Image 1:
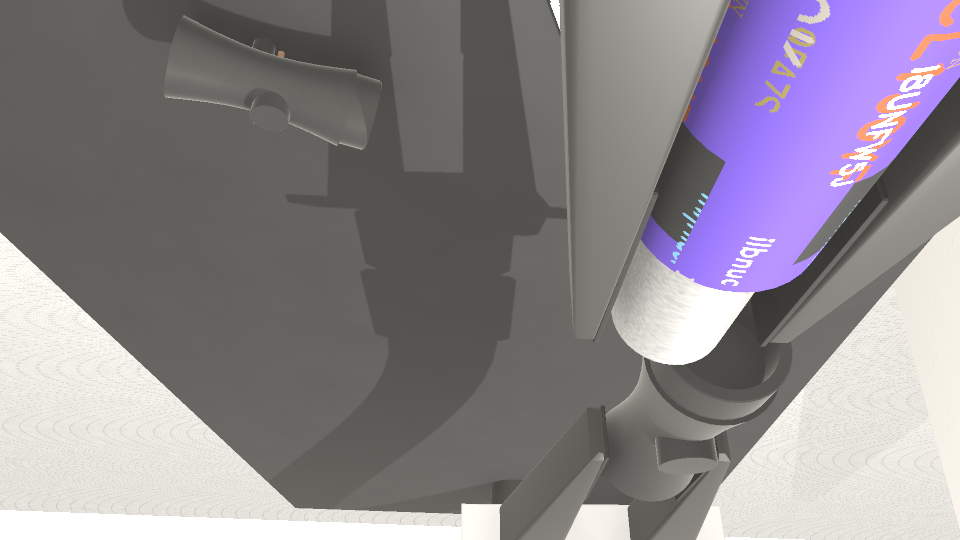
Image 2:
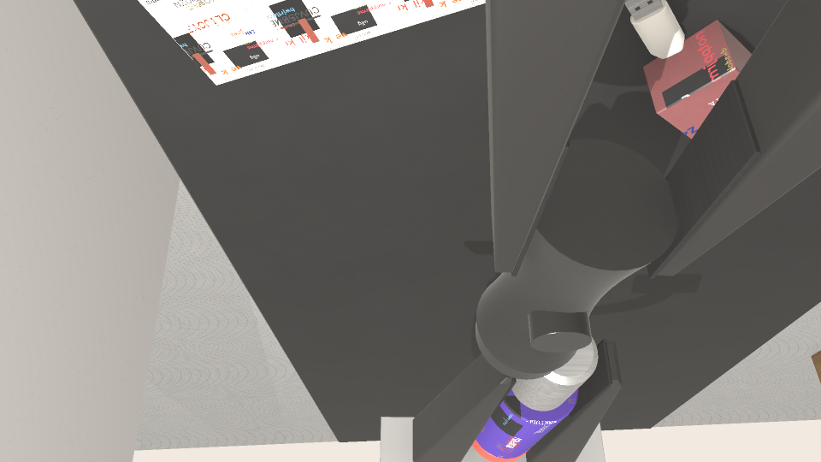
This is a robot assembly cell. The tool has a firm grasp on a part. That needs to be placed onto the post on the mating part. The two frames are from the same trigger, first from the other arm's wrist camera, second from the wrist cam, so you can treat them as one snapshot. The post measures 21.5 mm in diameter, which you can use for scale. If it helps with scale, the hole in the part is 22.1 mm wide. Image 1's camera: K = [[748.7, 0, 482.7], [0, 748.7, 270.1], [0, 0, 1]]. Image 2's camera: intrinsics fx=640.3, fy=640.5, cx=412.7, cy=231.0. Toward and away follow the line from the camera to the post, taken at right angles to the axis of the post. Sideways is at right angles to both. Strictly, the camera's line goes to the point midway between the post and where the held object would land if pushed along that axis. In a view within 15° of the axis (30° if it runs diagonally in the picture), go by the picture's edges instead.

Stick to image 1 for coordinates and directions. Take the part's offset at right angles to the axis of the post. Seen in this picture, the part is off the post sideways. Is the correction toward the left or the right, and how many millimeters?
Toward the left, 12.3 mm
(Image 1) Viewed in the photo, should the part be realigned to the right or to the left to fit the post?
Left
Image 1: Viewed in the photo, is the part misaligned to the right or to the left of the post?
Right
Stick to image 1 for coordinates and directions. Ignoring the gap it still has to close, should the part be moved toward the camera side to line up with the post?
Yes
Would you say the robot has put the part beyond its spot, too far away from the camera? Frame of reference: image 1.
Yes
